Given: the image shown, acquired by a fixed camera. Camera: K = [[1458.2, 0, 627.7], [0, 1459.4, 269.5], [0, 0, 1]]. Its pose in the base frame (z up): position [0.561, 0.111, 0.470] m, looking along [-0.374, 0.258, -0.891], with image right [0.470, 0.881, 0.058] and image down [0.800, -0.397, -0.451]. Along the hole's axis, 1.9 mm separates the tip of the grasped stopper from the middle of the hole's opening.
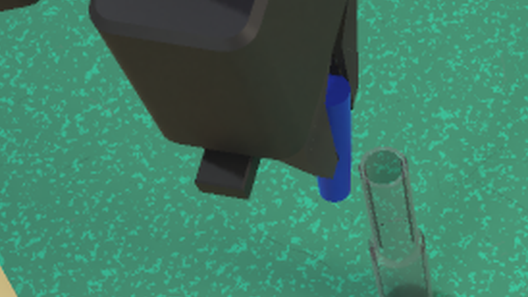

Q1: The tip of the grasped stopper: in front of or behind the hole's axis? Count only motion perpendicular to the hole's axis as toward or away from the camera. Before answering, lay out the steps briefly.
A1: Tip at (334, 189), hole at (383, 167)
Gap along the axis ≈ 1.9 mm
Pushed straight in, it lands at (335, 192)
Its miss has a component of 16.2 px toward the viewer
Scale that way ≈ 2.94 px/mm
Offset = 16.2 / 2.94 = 5.5 mm
Answer: In front
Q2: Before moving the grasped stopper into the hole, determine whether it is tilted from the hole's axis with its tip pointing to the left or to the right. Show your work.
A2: Tip at (334, 189)
30 mm back along its center line: (330, 123)
If it were straight, that would be at (321, 134)
The difference has a component of 10.6 px to the right
At about 3.72 px/mm, that's 10.6 / 3.72 = 2.8 mm
Its top leans asin(2.8 / 30) = 5° that way, so its tip points to the left
Answer: Left
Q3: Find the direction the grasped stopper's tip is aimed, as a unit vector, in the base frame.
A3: [0.08, -0.12, -0.99]
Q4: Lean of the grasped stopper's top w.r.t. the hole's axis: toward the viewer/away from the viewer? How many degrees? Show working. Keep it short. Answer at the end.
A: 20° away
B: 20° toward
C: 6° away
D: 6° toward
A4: If it were straight, the grasped stopper would be seen about 31° from end-on
It's seen about 37° from end-on
Its top leans 37 - 31 = 6° away from the viewer, so its tip points toward the viewer
Answer: C
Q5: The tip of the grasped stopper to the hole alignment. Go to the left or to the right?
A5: Right
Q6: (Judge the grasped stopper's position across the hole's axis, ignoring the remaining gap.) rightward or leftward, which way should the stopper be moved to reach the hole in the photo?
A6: rightward
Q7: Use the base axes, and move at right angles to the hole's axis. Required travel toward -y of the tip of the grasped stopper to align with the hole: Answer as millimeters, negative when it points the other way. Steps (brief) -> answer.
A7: Move to the right ≈ 15.1 mm, along [0.23, 0.97, 0.00]
Move away from the viewer ≈ 5.5 mm, along [-0.97, 0.23, 0.00]
y: 15.1 × 0.97 + 5.5 × 0.23 = 15.9 mm
Answer: -15.9
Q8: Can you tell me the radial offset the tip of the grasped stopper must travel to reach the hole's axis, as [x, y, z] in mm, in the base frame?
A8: [-1.9, 15.9, 0.0]
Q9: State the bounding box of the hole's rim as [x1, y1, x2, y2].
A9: [363, 150, 403, 184]
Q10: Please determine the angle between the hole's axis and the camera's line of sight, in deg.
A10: 31°
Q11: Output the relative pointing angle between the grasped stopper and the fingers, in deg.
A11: 14°
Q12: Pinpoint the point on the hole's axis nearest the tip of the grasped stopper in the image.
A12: (382, 163)
